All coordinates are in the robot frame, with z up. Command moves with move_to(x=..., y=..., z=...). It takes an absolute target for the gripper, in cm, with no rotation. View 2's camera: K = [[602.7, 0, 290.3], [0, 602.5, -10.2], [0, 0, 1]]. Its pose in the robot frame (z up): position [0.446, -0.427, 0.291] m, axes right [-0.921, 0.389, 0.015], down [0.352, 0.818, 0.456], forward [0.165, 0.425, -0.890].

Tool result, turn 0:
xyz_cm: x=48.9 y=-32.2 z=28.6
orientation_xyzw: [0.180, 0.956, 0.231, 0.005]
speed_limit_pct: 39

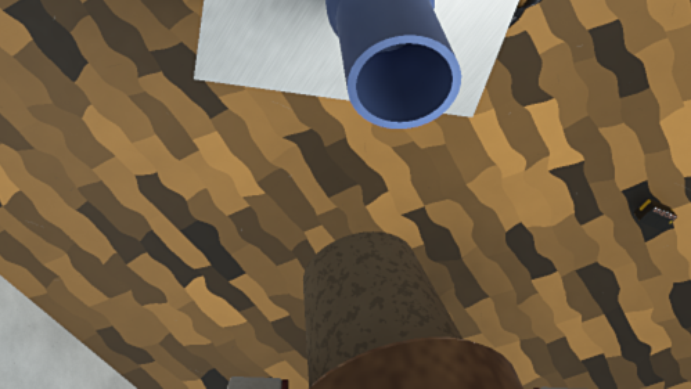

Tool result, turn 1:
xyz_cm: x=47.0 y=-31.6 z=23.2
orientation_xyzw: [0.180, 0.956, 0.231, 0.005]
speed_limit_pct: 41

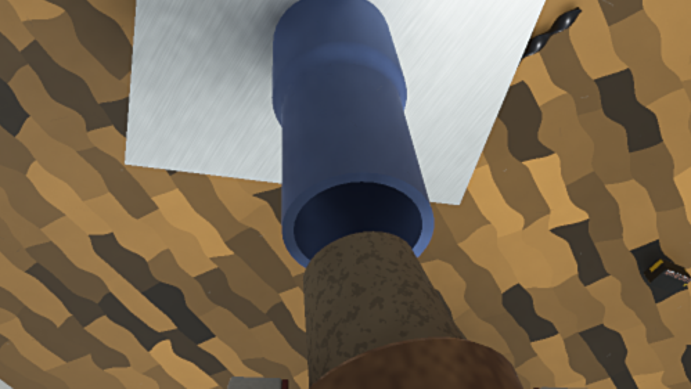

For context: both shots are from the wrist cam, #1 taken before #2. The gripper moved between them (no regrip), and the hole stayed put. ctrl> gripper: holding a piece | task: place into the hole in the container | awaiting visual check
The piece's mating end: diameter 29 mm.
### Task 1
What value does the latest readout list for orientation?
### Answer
[0.180, 0.956, 0.231, 0.005]
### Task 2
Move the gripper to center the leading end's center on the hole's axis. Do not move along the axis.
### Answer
move_to(x=47.0, y=-31.2, z=23.2)
